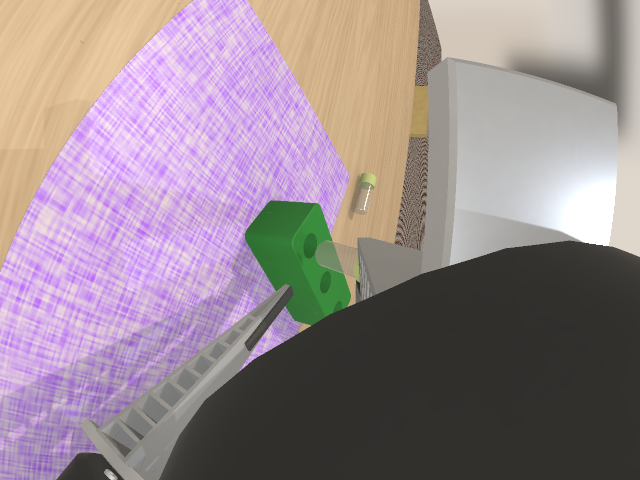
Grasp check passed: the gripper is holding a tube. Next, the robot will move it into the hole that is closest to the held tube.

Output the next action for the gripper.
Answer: Swing the tube's back end 5.6 deg up in the image and 19.9 deg away from the camera, pivoting on its tip. Shift the tube 3 mm up in the image and 8 mm away from the camera. Then push it straight in.
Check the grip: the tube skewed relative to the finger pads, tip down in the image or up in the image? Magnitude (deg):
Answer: down, 0.5 deg
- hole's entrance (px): [310, 245]
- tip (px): [324, 252]
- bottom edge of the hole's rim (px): [308, 258]
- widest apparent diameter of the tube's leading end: 23 px
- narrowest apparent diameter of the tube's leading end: 17 px
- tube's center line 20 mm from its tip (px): [351, 261]
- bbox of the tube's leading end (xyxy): [315, 241, 333, 264]
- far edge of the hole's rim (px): [316, 246]
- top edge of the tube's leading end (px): [326, 241]
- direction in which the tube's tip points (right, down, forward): [-0.64, -0.17, 0.75]
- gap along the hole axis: 14 mm
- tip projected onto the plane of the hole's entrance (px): [302, 249]
